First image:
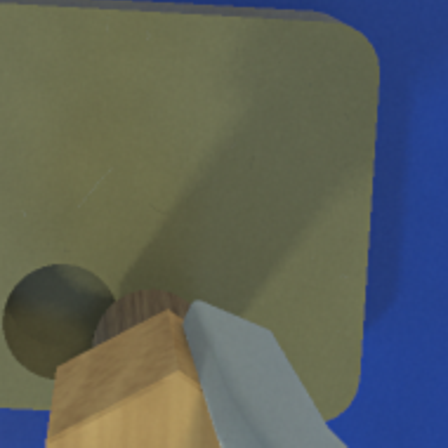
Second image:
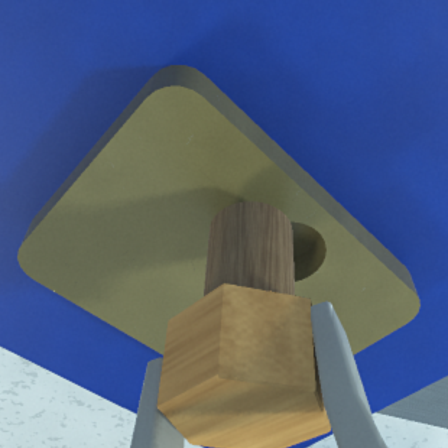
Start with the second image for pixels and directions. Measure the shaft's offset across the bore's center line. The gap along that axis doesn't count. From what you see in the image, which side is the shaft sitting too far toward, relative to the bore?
The left
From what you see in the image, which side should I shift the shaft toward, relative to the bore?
The right
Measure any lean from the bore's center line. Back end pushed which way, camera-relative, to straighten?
Toward the camera.
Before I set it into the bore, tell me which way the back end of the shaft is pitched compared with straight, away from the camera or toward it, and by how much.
Away from the camera by 8.5°
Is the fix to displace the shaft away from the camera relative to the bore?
Yes
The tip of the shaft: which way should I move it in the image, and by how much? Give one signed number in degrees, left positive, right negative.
3.4°
